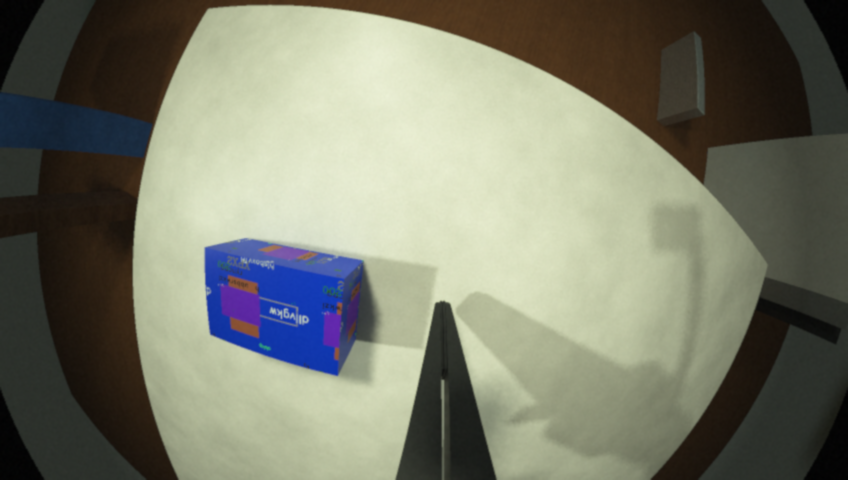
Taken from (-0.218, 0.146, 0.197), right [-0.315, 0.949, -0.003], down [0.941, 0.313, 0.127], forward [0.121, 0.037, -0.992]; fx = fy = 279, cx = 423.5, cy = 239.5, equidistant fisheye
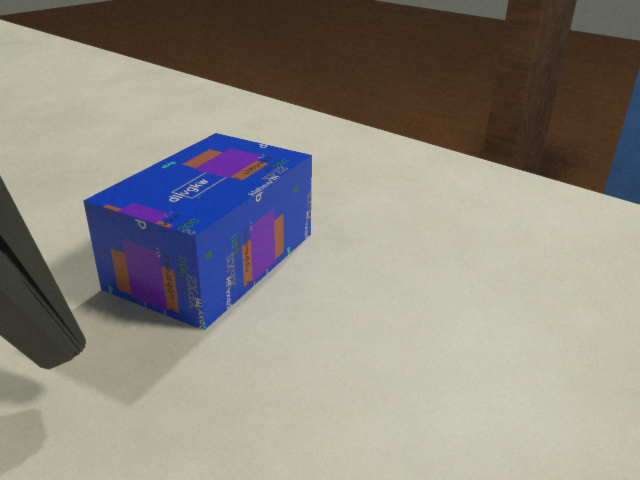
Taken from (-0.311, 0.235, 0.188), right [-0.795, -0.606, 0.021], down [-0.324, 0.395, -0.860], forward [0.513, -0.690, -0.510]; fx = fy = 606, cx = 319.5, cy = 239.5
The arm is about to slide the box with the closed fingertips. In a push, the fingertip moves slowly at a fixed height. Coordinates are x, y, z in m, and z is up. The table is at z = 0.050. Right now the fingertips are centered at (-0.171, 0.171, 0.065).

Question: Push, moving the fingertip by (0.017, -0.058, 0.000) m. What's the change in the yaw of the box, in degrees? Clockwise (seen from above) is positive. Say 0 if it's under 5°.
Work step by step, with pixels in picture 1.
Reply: The push goes from (441, 308) to (324, 301).
In picture 1, it goes mostly left.
The center of mass is at (282, 299).
The push's line passes through the center of mass.
Pushing left, through the center of mass, slides it with almost no turn.
Answer: 0
